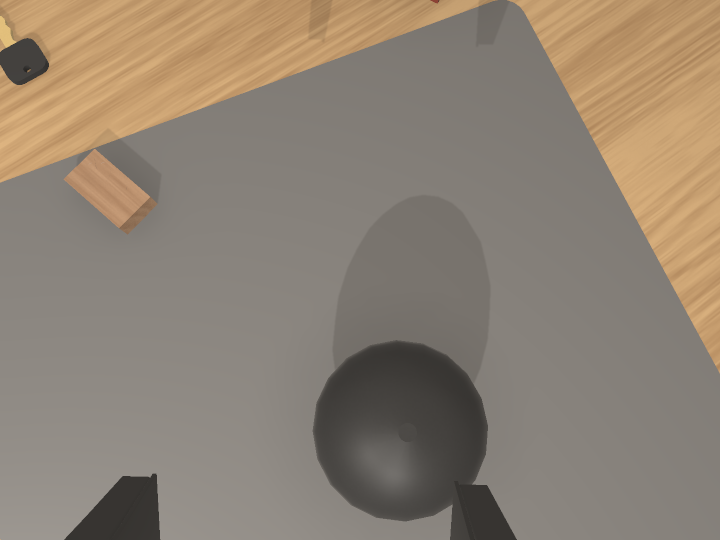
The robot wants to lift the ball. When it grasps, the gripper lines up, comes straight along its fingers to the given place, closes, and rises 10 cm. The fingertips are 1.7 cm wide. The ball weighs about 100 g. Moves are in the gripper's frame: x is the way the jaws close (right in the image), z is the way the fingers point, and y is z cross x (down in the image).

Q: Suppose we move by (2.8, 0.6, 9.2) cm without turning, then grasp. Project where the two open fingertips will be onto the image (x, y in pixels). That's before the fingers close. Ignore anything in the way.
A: (317, 373) and (487, 377)

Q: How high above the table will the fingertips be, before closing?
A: 5.4 cm

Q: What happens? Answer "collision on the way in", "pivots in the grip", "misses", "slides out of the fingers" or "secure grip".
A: slides out of the fingers
